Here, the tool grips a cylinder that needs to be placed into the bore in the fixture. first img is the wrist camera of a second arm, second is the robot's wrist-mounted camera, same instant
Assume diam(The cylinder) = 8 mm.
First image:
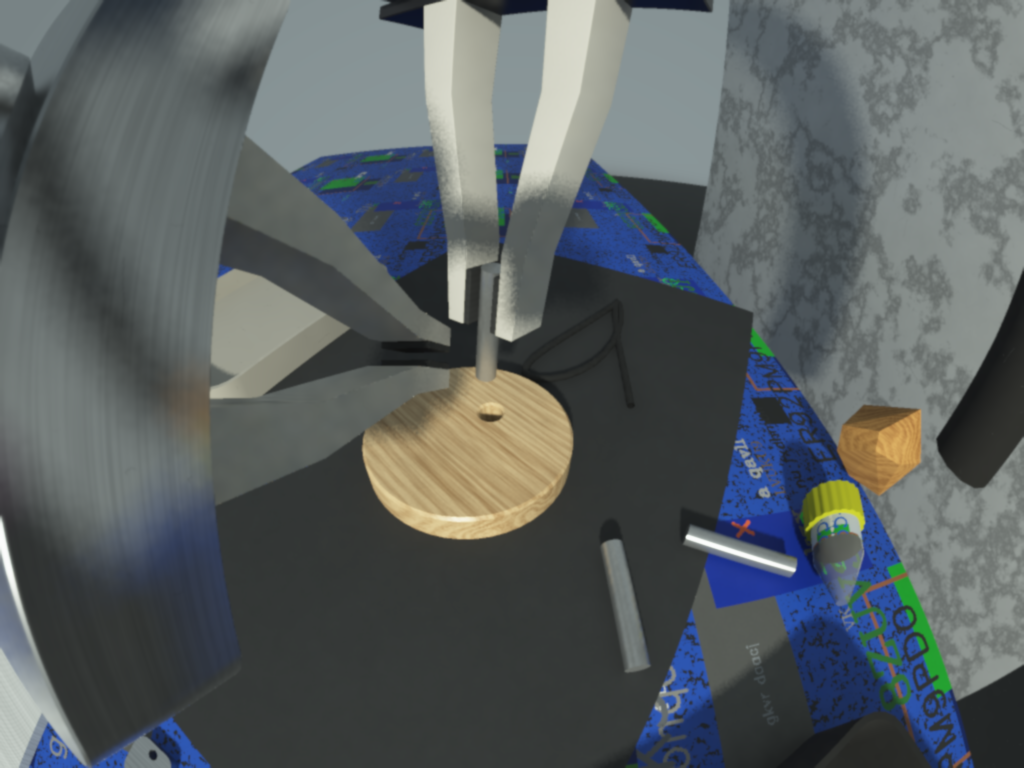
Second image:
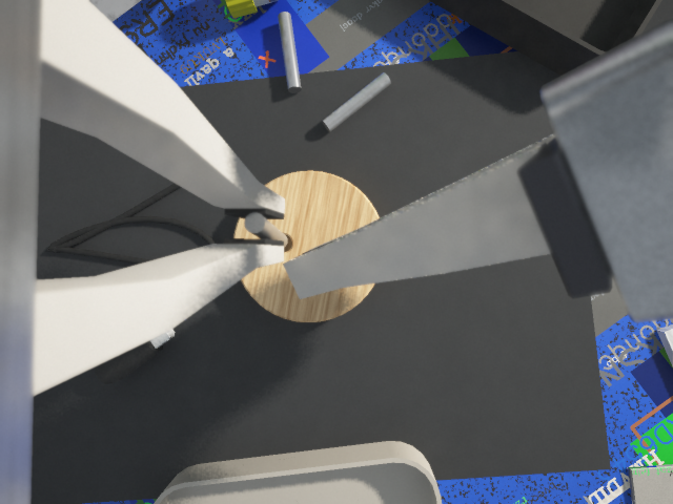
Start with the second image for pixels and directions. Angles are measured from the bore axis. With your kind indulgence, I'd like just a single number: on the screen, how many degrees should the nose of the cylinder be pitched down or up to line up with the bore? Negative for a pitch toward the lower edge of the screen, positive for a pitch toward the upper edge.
+5°
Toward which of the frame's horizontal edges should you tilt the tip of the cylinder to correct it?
Toward the top edge
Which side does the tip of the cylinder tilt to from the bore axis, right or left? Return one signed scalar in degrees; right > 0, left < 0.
1
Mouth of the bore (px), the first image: (490, 412)
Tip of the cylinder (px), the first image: (485, 375)
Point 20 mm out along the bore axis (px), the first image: (489, 374)
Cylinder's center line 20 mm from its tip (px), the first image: (488, 332)
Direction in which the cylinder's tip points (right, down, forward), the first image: [-0.09, 0.75, 0.66]
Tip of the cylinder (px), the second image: (279, 241)
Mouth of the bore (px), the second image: (282, 243)
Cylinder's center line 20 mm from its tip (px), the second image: (270, 234)
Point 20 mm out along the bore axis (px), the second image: (275, 240)
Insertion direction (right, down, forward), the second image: [0.04, 0.04, 1.00]
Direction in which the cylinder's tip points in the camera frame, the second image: [0.05, 0.12, 0.99]
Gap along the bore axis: 21.2 mm
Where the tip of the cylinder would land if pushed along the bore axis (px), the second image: (287, 243)
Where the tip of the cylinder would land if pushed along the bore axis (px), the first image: (486, 415)
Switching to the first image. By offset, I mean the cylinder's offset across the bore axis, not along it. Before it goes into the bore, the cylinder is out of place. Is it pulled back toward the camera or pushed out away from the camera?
Pulled back
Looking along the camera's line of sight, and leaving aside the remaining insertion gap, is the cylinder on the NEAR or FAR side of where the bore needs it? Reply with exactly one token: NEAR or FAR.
NEAR
